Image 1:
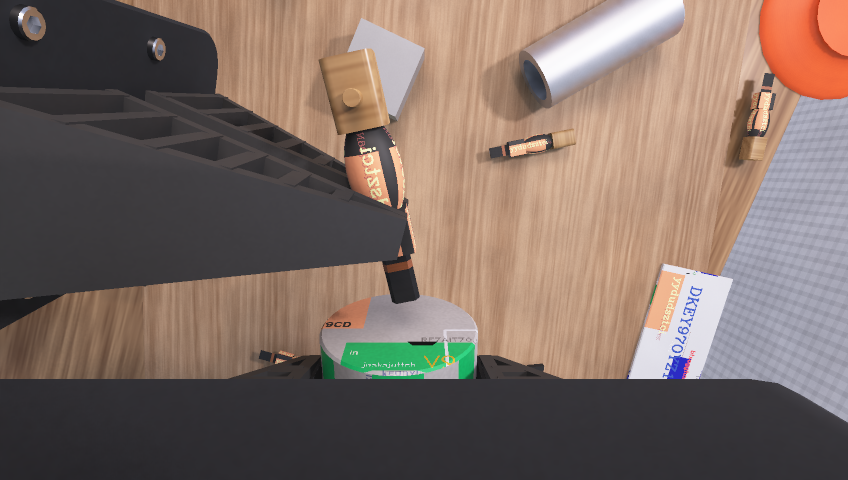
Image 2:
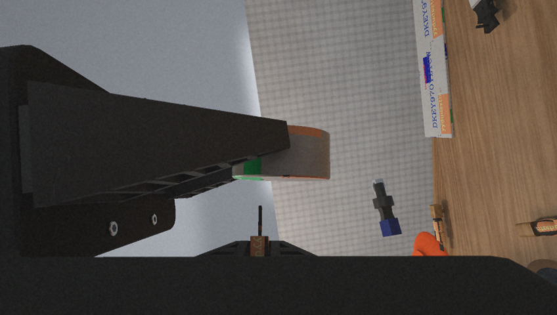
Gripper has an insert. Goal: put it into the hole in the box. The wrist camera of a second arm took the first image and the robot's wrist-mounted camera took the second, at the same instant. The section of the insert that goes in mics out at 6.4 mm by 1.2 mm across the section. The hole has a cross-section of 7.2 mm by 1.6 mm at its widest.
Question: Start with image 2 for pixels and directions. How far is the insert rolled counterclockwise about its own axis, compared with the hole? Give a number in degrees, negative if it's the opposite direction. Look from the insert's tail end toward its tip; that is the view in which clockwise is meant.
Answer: 1
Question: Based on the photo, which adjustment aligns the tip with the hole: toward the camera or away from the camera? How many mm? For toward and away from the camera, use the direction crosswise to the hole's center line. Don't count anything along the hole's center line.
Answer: away, 3.6 mm
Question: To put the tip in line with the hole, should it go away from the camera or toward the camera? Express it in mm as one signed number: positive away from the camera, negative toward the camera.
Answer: 3.6
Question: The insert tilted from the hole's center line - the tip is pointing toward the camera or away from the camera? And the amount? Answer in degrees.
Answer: away, 12°
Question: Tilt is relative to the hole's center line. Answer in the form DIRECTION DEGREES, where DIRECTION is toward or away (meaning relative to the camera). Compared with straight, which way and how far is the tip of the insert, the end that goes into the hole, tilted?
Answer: away 12
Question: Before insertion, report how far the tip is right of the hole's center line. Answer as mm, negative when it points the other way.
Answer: -0.4
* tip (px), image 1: (406, 301)
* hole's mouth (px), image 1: (422, 343)
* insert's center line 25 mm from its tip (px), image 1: (380, 192)
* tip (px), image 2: (260, 206)
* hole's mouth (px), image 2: (262, 179)
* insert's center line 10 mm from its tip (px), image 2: (259, 232)
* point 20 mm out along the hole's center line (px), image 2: (260, 228)
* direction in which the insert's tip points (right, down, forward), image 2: [0.00, -0.95, 0.32]
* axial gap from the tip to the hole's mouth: 10.9 mm
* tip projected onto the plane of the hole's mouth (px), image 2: (261, 179)
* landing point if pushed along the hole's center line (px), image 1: (406, 344)
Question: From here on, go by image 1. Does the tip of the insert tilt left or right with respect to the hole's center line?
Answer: right
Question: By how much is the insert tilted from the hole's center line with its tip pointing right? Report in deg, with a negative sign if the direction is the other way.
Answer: 12
